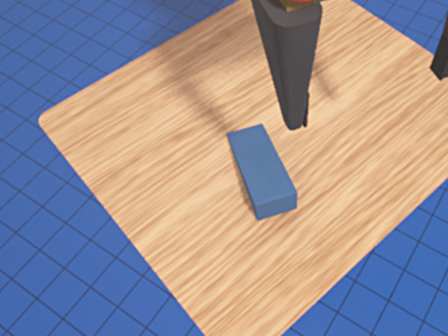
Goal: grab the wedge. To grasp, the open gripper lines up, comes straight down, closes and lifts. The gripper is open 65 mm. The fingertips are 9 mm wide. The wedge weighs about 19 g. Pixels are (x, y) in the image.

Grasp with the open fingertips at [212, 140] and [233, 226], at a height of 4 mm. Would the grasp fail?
Yes.
